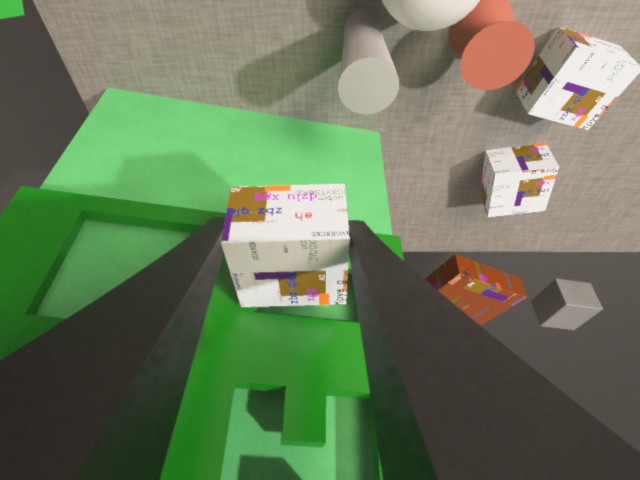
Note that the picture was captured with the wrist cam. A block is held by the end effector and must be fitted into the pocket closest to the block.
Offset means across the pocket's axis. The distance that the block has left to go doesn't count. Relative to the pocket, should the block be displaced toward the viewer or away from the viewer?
Away from the viewer
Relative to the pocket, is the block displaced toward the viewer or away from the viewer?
Toward the viewer
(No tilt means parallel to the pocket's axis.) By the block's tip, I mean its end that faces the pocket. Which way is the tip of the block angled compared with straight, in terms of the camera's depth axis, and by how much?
Away from the camera, 2°
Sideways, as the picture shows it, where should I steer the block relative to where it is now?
Further right
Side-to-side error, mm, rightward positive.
-7.3 mm
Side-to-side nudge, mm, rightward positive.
7.3 mm
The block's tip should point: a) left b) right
a
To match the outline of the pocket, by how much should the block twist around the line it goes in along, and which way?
Clockwise, 2°.
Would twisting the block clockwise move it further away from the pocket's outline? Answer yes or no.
No
